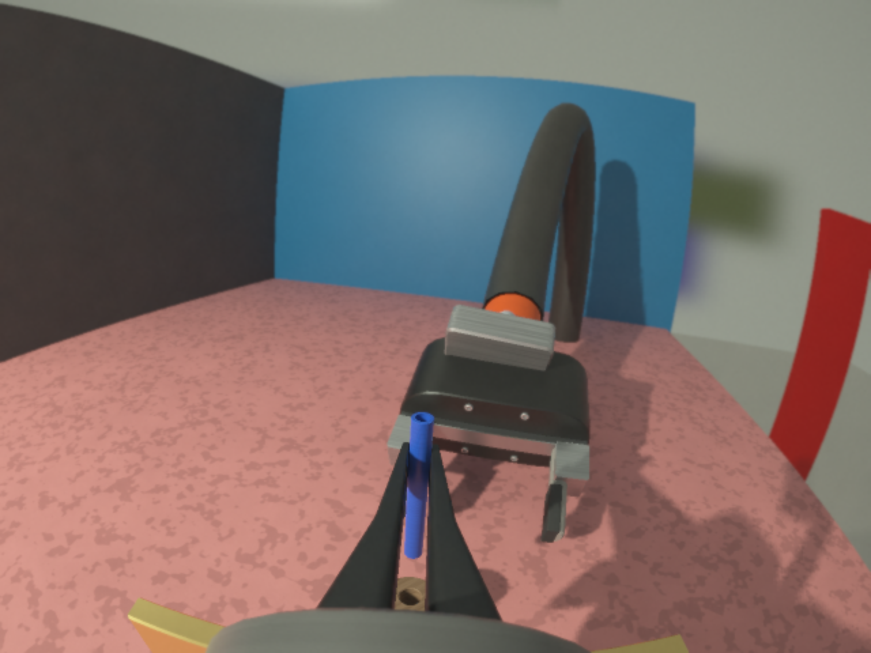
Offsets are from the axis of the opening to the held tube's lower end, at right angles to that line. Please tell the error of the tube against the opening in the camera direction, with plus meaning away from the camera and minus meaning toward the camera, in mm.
+4.5 mm
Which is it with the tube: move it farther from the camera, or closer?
Move it closer to the camera, 4.5 mm.
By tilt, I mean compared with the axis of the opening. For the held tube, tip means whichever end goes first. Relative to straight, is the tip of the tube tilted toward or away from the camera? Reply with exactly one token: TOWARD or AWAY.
AWAY
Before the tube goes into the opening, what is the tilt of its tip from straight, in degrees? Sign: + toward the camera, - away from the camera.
-3°
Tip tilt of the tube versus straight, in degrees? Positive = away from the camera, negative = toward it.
+3°
